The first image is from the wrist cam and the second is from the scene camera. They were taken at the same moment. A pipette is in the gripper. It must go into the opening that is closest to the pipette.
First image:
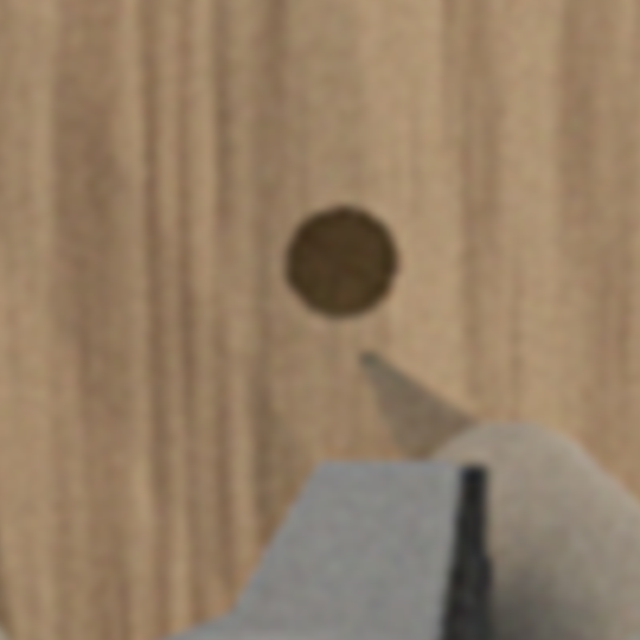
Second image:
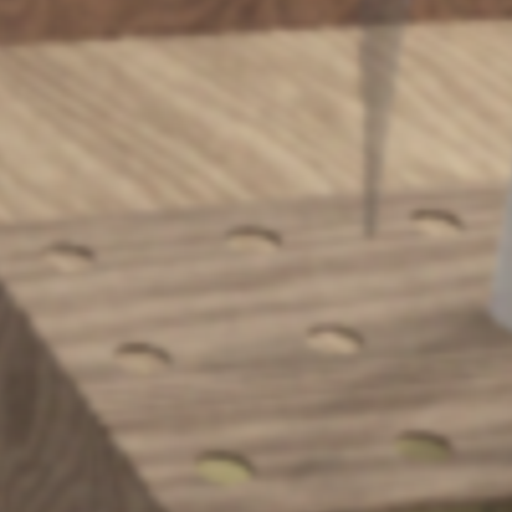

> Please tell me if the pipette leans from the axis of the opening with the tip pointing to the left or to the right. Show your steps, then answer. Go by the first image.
Tip at (369, 361)
50 mm back along its center line: (539, 560)
If it were straight, that would be at (459, 608)
The difference has a component of 81.6 px to the right
At about 20.48 px/mm, that's 81.6 / 20.48 = 4.0 mm
Its back end leans asin(4.0 / 50) = 5° that way, so its tip points to the left
=> left
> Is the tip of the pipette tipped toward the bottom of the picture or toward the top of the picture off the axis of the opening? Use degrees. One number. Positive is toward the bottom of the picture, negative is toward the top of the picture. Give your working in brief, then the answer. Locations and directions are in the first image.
Tip at (369, 361)
50 mm back along its center line: (539, 560)
If it were straight, that would be at (459, 608)
The difference has a component of 42.7 px toward the top of the picture
At about 19.47 px/mm, that's 42.7 / 19.47 = 2.2 mm
Its back end leans asin(2.2 / 50) = 3° that way, so its tip points toward the bottom of the picture
=> 3
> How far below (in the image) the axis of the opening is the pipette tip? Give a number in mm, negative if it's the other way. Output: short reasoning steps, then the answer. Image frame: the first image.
Tip at (369, 361), opening at (342, 263)
Gap along the axis ≈ 16.6 mm
Pushed straight in, it lands at (349, 306)
Its miss has a component of 43.5 px toward the bottom of the picture
Scale that way ≈ 13.39 px/mm
Offset = 43.5 / 13.39 = 3.2 mm
=> 3.2
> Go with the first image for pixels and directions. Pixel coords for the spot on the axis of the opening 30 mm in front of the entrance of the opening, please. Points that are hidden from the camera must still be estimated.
(379, 362)
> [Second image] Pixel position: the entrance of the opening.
(334, 338)
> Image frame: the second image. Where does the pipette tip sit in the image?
(368, 237)
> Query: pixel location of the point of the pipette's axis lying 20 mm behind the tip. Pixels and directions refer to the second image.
(377, 111)
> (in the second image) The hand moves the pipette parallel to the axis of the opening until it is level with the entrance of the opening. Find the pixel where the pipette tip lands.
(353, 335)
